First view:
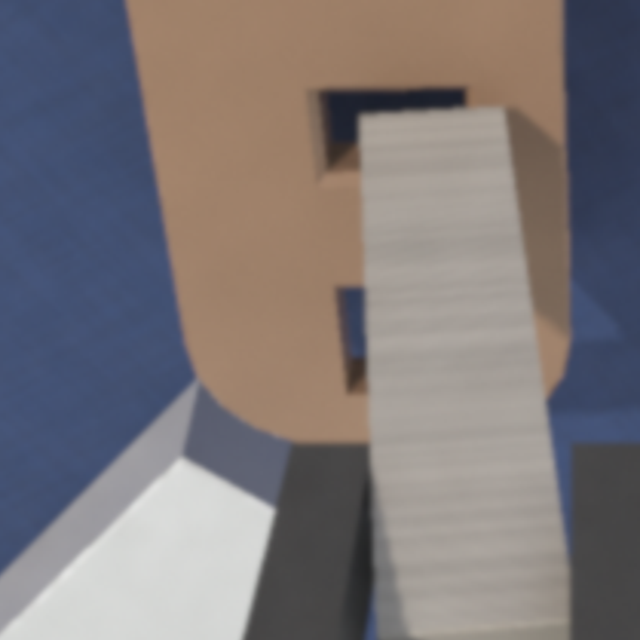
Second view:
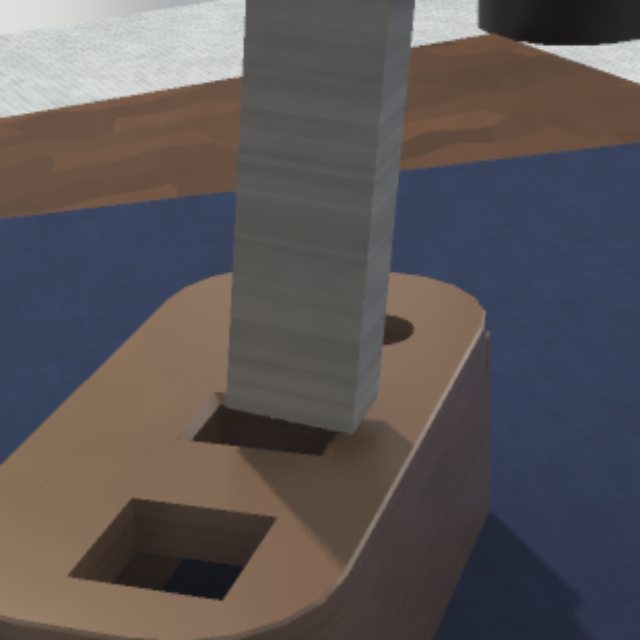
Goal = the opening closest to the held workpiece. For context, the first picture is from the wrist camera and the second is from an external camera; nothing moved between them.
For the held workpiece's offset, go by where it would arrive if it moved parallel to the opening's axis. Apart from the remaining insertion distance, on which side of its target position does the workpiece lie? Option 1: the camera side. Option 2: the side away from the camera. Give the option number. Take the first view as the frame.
1
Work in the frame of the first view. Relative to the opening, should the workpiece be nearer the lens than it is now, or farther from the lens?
Farther
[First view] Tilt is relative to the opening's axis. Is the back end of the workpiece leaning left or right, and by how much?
Right, 6.0°
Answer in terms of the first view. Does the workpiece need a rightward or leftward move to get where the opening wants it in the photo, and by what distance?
Leftward, 4.6 mm
